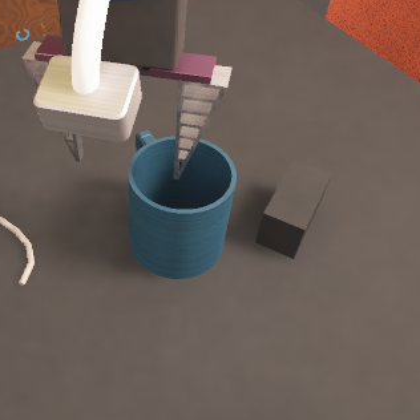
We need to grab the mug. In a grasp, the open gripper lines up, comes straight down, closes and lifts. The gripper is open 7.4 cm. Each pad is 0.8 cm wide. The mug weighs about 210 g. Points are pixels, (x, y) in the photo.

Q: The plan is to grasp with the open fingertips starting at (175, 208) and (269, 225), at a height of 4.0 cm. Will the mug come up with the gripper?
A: Yes.
